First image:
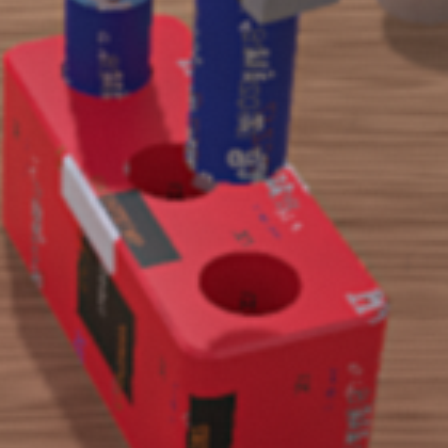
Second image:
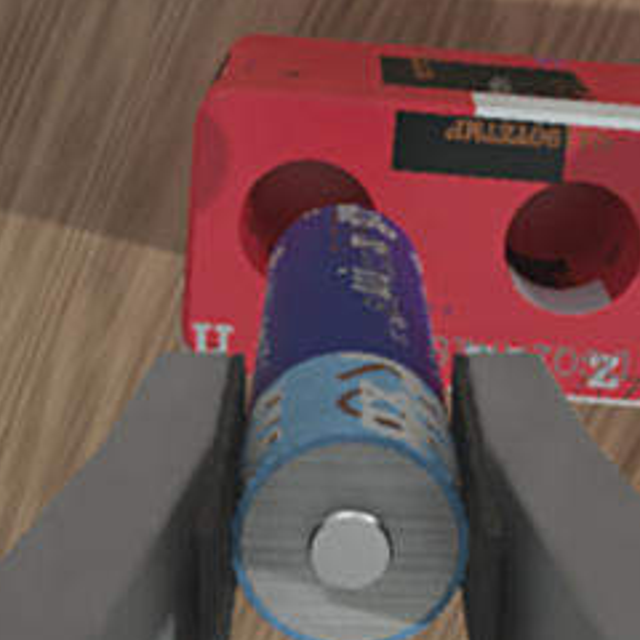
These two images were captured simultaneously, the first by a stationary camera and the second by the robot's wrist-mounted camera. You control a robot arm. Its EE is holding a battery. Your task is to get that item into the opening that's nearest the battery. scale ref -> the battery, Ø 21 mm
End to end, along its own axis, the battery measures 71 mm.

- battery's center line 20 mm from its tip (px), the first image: [241, 78]
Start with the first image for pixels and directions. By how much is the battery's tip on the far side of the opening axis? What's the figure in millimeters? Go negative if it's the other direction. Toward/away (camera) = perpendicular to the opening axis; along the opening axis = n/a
4
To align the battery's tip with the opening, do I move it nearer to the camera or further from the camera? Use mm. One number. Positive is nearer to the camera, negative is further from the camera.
4
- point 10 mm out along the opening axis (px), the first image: [253, 247]
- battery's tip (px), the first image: [236, 156]
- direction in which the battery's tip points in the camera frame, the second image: [-0.01, -0.18, 0.98]
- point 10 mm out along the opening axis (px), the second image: [306, 246]
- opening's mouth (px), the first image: [249, 283]
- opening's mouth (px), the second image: [308, 227]
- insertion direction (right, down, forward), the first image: [0.07, 0.74, 0.67]
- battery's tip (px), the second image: [344, 278]
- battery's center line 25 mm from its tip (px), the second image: [346, 347]
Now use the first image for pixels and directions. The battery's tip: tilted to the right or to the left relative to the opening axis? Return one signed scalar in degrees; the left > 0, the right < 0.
-1
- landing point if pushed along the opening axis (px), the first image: [226, 270]
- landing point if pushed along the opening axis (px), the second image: [345, 211]
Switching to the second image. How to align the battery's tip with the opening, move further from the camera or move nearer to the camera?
further
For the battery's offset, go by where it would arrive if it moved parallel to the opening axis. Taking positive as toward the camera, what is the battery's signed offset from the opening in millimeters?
+3 mm
